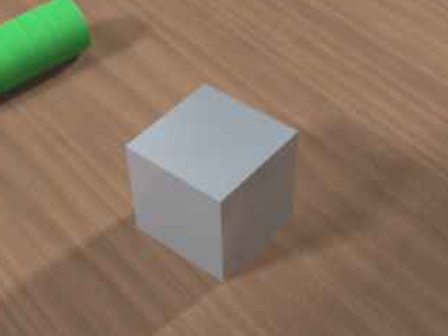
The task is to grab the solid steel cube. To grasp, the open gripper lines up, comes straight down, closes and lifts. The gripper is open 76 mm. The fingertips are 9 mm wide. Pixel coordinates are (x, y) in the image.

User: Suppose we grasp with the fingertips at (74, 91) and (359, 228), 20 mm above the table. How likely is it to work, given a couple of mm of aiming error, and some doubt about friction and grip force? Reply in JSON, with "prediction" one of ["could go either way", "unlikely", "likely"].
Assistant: {"prediction": "likely"}
